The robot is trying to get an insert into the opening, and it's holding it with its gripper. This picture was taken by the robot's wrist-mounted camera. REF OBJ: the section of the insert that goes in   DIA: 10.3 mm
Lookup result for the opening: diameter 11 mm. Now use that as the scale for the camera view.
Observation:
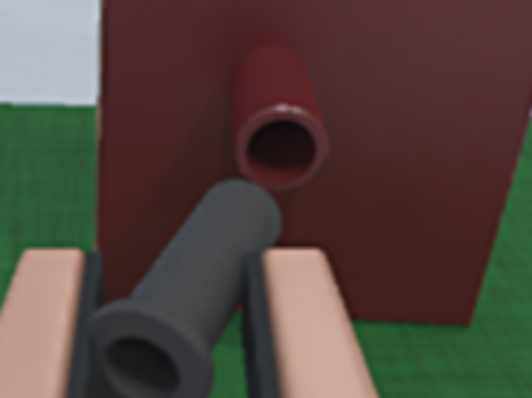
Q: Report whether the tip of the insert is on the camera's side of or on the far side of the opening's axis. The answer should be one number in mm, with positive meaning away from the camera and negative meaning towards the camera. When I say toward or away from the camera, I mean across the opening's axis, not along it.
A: -7.1

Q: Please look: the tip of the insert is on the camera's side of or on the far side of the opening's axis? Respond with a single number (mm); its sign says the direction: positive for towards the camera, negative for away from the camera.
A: 7.1

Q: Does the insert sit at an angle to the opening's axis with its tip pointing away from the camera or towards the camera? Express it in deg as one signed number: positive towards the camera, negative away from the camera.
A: -4

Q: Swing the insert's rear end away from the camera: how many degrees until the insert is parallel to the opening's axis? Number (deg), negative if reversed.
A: 4

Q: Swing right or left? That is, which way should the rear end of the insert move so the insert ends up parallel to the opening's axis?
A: Right

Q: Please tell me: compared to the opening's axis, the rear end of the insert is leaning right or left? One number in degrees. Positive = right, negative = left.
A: -19
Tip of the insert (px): (240, 217)
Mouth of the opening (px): (280, 151)
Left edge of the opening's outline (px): (246, 156)
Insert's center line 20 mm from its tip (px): (186, 301)
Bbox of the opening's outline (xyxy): [245, 118, 316, 183]
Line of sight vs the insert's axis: 33°
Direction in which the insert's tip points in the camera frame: [0.35, -0.51, 0.79]
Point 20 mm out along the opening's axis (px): (292, 214)
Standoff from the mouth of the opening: 31.4 mm
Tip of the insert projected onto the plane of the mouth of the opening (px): (231, 116)
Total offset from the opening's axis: 9.8 mm
